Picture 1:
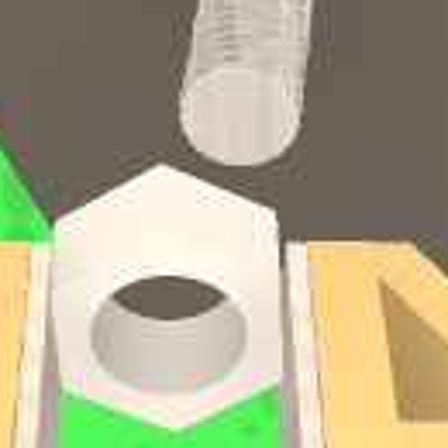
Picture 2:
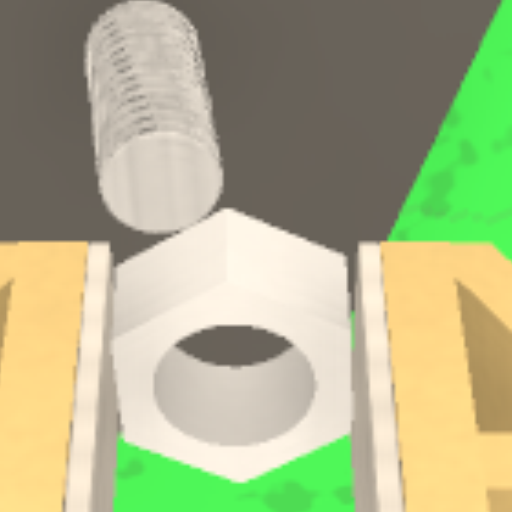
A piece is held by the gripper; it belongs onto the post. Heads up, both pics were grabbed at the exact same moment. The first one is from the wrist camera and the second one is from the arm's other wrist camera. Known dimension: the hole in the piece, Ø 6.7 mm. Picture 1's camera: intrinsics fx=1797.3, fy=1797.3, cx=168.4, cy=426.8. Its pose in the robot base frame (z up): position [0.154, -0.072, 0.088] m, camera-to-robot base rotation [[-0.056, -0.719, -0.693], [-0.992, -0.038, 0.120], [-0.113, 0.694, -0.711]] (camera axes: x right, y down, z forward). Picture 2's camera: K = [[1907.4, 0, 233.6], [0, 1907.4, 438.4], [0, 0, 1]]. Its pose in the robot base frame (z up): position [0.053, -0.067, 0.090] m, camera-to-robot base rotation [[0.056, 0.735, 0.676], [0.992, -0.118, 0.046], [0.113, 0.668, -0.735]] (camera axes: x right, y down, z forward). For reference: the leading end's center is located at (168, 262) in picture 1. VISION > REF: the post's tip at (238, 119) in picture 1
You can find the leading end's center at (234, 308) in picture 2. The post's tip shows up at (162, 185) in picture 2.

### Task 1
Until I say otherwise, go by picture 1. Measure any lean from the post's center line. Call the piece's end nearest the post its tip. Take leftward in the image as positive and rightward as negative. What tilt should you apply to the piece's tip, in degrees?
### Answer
-6°
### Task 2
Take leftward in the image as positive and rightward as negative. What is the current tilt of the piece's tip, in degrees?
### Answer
6°
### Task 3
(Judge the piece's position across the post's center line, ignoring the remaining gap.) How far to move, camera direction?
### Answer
1 mm toward the camera.
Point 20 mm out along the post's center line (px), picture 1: (196, 402)
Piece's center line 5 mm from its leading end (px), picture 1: (168, 335)
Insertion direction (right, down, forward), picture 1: [0.11, -0.69, 0.71]
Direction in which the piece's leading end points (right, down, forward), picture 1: [0.00, -0.69, 0.73]
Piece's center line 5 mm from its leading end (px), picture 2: (234, 385)
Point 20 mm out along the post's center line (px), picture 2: (205, 475)
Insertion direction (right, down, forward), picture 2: [-0.11, -0.67, 0.74]
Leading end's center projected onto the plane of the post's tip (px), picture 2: (209, 170)
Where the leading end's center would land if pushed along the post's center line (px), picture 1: (192, 127)
